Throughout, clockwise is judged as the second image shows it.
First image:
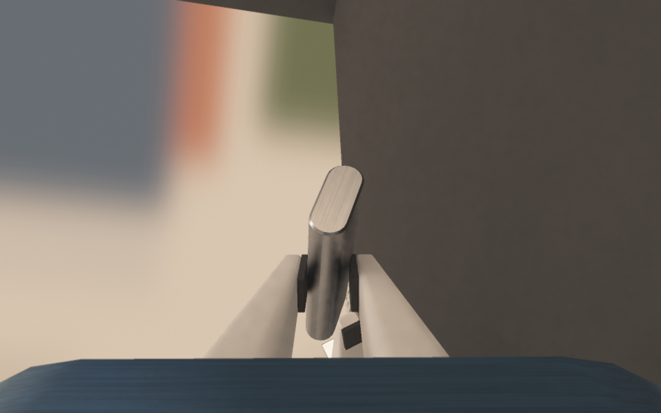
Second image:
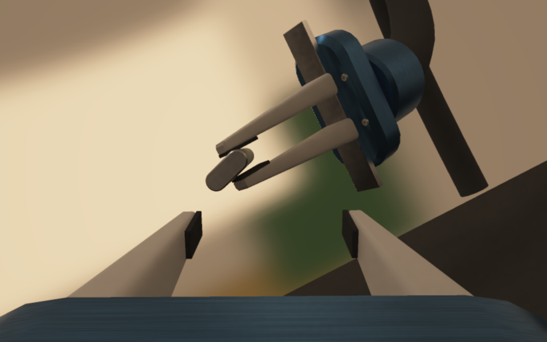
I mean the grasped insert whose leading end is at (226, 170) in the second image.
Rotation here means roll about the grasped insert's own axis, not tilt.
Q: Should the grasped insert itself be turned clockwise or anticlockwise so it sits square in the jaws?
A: clockwise
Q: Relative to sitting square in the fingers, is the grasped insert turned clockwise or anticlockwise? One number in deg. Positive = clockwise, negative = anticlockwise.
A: -18
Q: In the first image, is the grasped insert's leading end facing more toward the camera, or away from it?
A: away
